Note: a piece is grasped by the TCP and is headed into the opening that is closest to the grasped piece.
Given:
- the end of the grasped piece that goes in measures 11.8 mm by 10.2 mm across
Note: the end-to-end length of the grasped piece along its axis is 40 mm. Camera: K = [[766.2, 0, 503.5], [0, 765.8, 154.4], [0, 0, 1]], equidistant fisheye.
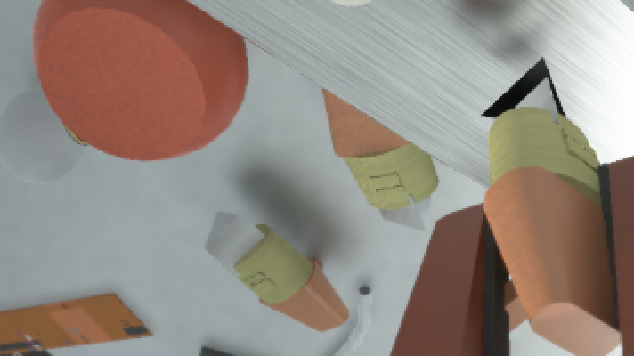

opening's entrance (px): (531,101)
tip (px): (534,117)
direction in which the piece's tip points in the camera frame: [-0.07, -0.57, 0.82]
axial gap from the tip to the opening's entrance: 9 mm
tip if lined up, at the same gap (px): (532,138)
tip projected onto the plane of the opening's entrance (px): (532,81)
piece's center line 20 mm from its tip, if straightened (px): (539,219)

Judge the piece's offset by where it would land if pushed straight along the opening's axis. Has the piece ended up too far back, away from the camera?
No

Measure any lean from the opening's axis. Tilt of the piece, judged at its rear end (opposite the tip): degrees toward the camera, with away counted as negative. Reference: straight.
5°
